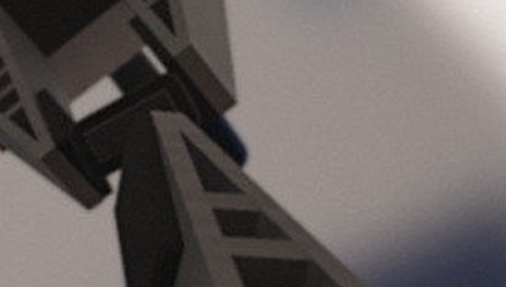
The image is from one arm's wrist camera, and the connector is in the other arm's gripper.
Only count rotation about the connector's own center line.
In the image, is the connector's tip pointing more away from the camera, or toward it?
Toward
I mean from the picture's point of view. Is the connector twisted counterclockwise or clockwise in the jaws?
Clockwise
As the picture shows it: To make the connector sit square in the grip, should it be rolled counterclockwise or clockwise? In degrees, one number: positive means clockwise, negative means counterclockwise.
-8
